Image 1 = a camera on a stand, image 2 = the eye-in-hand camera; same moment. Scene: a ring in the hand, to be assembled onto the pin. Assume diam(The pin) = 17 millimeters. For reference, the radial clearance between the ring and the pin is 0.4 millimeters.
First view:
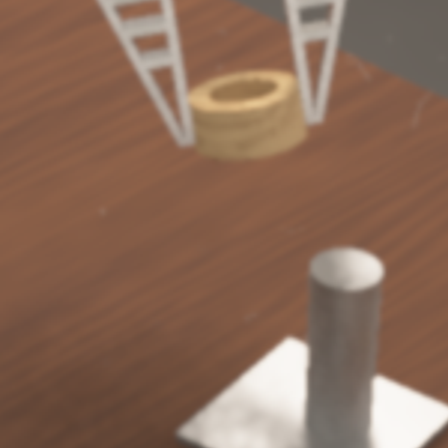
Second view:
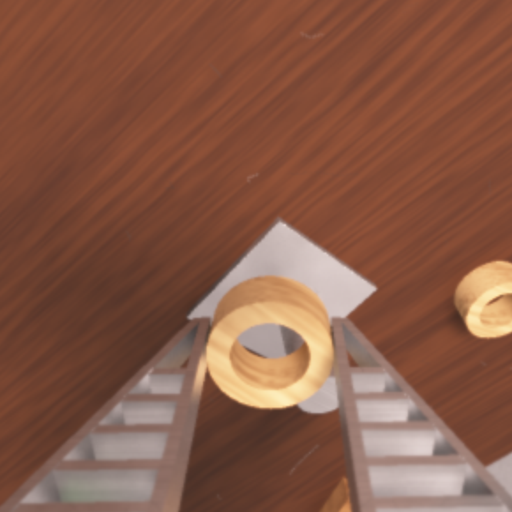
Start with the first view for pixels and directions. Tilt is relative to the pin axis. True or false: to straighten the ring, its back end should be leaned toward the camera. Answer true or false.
true

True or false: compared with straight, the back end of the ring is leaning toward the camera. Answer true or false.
false

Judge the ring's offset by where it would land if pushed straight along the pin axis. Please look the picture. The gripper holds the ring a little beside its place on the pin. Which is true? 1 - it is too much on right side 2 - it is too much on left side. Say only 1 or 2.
2

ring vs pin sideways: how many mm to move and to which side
24.2 mm, right

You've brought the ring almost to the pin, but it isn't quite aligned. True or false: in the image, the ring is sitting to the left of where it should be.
True

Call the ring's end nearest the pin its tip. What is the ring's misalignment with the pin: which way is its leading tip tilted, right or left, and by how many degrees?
Right, 11.1 degrees

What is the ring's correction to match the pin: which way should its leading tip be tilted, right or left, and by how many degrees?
Left, 11.1 degrees

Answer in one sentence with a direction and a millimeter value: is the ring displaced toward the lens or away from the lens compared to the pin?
It is displaced 37.9 mm away from the lens.
